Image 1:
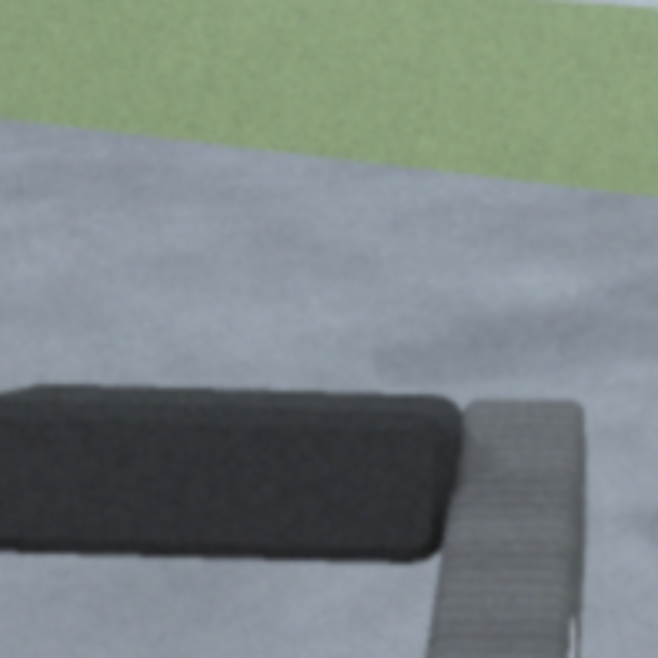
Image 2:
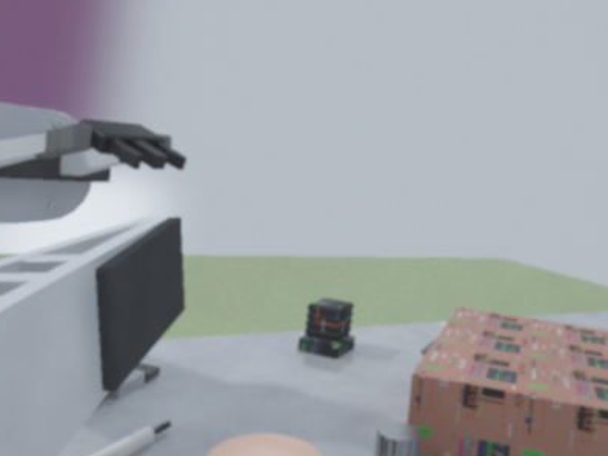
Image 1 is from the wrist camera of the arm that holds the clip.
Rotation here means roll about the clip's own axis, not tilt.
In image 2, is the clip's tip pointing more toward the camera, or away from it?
Toward

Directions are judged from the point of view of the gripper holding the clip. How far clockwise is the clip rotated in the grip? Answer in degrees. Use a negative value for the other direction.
2

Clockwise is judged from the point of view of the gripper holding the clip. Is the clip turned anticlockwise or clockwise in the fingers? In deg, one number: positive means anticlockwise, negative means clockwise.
-2

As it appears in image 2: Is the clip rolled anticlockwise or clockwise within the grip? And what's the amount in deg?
2° anticlockwise

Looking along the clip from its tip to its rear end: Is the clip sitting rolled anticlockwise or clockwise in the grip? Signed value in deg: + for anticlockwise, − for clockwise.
2
